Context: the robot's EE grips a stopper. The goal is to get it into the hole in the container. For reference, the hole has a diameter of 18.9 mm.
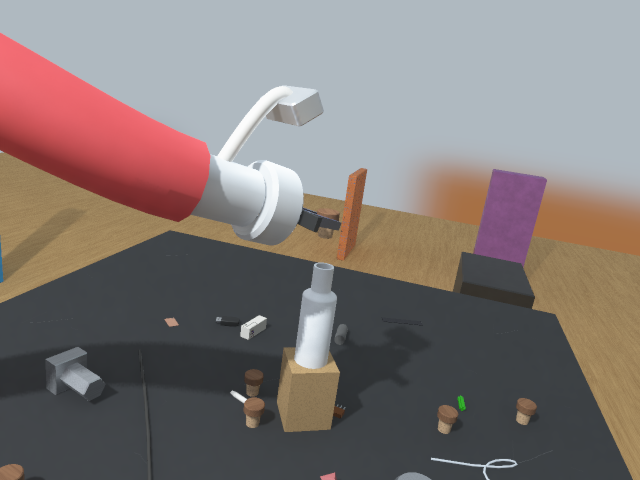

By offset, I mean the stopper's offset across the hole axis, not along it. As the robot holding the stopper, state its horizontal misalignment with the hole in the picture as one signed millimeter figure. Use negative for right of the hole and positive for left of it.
+3.7 mm
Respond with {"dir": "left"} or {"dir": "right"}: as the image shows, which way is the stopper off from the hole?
{"dir": "left"}
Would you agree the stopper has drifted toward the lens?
Yes
